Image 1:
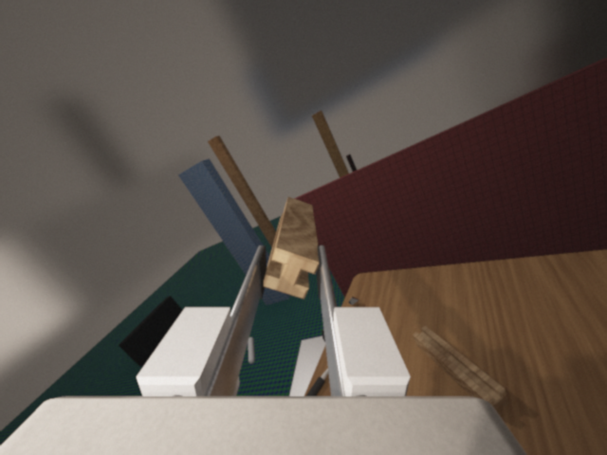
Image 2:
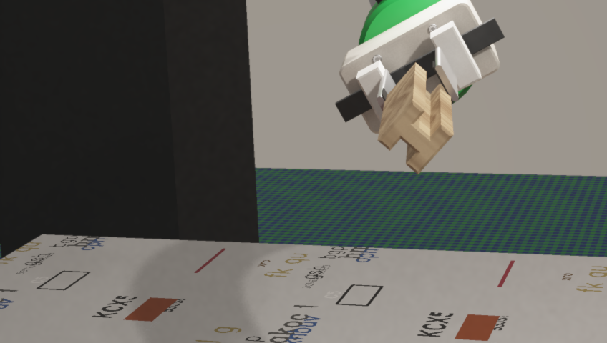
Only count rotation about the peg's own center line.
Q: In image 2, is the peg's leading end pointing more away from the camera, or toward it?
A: Toward

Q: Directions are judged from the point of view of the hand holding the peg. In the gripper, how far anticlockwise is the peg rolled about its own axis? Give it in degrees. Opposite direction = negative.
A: -21

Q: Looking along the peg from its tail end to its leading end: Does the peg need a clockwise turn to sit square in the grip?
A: No

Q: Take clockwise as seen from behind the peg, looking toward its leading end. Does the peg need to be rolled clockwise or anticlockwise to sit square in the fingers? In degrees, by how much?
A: Anticlockwise, 21 degrees
